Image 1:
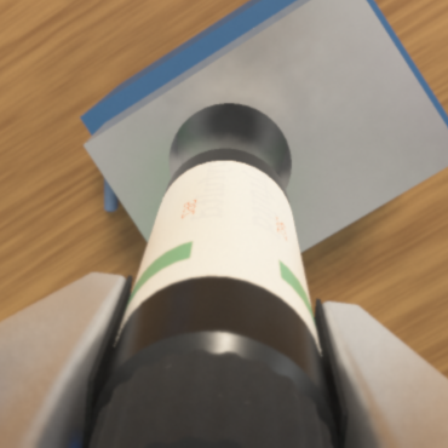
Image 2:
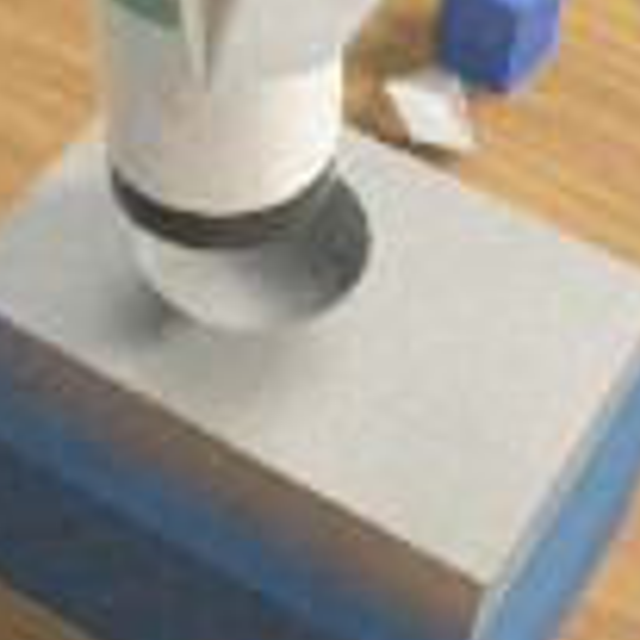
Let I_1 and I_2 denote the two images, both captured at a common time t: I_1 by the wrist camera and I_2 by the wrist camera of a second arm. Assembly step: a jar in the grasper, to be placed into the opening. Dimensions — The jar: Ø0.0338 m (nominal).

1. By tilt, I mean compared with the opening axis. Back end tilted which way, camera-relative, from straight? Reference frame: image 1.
Away from the camera.
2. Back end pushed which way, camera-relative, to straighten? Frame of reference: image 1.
Toward the camera.
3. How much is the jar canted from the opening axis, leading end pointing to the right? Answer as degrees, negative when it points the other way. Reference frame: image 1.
-1
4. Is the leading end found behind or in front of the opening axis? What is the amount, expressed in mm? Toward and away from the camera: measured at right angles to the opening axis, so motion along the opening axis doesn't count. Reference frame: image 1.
5.6 mm behind
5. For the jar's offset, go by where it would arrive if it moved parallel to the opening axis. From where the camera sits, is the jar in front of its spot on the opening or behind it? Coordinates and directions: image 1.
behind
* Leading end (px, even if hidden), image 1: (226, 205)
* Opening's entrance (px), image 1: (229, 163)
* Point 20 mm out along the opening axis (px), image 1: (227, 190)
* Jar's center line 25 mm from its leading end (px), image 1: (223, 259)
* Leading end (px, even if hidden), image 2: (221, 170)
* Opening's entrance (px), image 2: (253, 234)
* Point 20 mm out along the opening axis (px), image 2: (257, 148)
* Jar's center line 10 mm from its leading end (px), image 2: (220, 125)
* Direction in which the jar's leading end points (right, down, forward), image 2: [0.00, 0.57, 0.82]
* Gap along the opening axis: 16.9 mm
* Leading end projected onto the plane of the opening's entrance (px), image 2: (219, 242)
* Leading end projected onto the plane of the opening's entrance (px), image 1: (228, 181)
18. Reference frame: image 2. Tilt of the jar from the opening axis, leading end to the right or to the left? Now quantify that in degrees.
2° right
